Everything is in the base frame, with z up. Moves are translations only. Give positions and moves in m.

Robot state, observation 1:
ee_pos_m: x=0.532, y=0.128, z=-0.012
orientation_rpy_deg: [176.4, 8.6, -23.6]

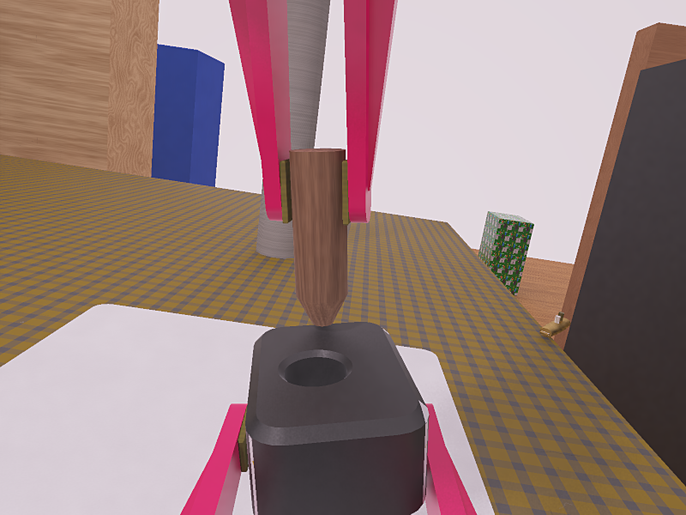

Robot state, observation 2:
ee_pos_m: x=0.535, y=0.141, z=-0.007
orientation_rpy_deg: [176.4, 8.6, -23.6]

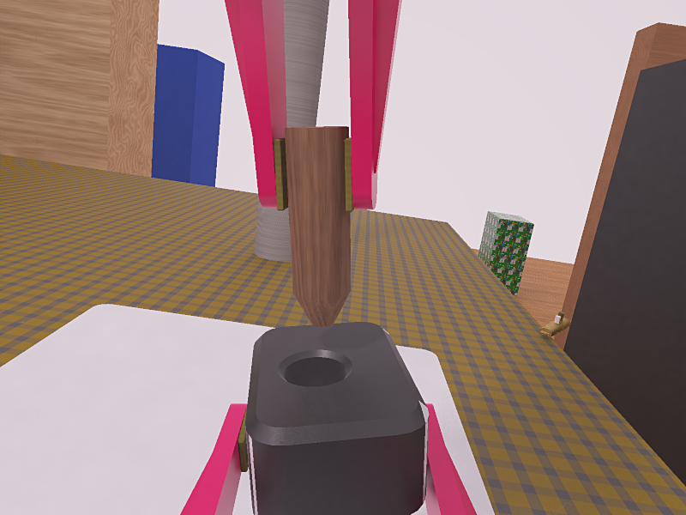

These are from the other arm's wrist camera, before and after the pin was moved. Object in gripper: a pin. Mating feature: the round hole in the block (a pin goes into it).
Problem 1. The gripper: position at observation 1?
x=0.532, y=0.128, z=-0.012

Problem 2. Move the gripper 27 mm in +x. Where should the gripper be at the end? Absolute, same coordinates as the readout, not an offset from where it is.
x=0.562, y=0.141, z=-0.007
